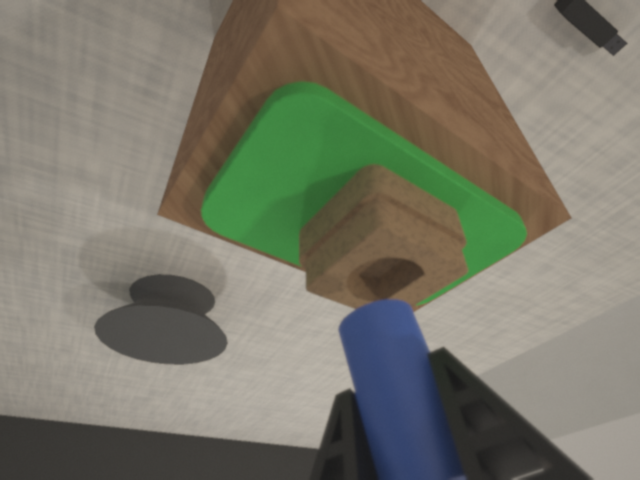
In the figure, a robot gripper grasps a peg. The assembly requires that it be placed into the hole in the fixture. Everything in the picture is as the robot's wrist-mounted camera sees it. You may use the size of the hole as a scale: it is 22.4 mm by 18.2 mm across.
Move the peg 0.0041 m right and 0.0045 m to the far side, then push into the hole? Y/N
No. Swing the peg's tail end 11 deg left, pivoting on its leading end. Turn it 23 deg counterclockwise, as seen from its tail end. Then make that move, and push it straight in.

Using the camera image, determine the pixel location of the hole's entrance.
(385, 281)

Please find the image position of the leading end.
(375, 321)

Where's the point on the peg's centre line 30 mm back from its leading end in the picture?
(418, 446)

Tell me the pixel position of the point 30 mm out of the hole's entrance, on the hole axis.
(401, 385)

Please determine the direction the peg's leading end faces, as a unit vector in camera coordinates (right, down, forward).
[-0.21, -0.73, 0.65]

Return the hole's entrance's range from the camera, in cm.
11.8 cm

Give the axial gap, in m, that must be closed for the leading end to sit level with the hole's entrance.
0.0147 m

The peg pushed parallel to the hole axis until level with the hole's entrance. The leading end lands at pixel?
(369, 274)
